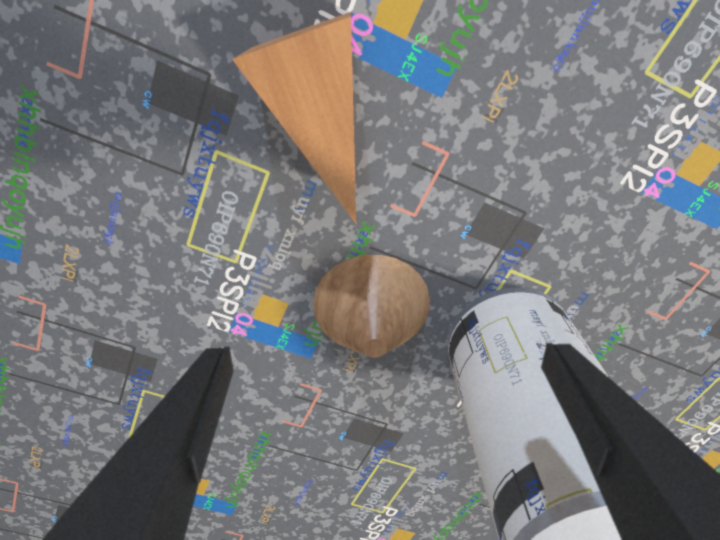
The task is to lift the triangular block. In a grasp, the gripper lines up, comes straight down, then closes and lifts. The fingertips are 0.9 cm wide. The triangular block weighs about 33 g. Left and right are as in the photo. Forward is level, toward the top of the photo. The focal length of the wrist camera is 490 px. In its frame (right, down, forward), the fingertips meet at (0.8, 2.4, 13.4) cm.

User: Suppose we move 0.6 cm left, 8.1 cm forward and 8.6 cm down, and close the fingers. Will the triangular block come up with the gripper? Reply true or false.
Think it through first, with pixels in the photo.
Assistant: Open fingertips: (234, 10) and (482, 10)
Their height above the table: 2.3 cm
Way in: clear.
The fingers overlap it by 1.7 cm from their tips.
They meet a corner or a slope.
That's too steep for friction to hold.
Answer: false

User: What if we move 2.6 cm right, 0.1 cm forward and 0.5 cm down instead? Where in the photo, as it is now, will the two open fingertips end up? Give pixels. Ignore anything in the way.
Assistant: (328, 344) and (629, 340)

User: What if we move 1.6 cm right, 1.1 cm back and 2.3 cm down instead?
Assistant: (300, 338) and (560, 335)

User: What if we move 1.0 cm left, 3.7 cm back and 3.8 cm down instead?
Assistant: (238, 368) and (464, 365)

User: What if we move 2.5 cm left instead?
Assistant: (140, 359) and (453, 355)

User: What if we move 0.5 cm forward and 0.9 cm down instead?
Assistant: (236, 322) and (535, 318)

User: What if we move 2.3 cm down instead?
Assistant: (247, 310) and (518, 307)

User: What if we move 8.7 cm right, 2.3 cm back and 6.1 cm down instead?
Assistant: (486, 302) and (692, 300)
